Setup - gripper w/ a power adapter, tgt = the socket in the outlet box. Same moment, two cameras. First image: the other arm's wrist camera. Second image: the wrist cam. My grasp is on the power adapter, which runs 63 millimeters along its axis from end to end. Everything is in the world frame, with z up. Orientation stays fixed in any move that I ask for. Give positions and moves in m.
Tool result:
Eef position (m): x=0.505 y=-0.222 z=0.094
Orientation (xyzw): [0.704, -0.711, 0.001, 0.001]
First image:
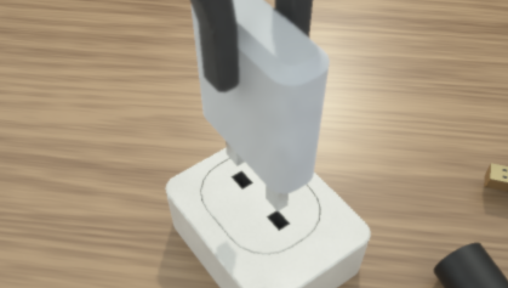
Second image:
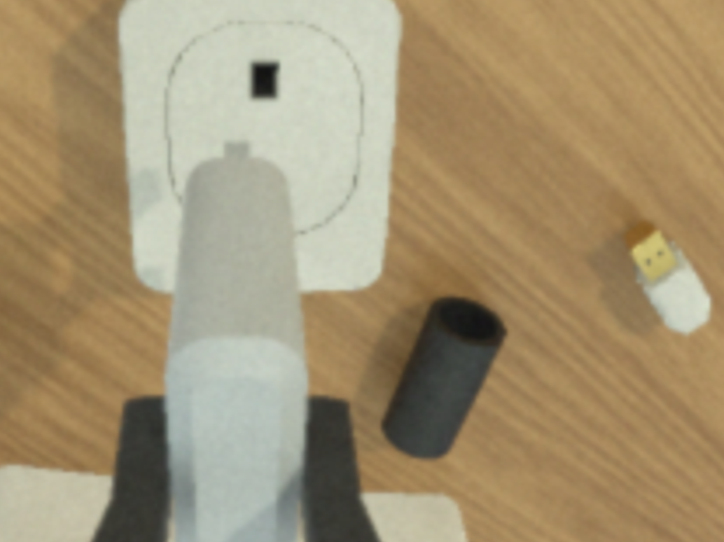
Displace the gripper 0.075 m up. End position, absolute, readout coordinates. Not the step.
x=0.505 y=-0.222 z=0.169

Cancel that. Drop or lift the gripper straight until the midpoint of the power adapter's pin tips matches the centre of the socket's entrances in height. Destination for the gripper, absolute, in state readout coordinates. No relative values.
x=0.505 y=-0.222 z=0.073
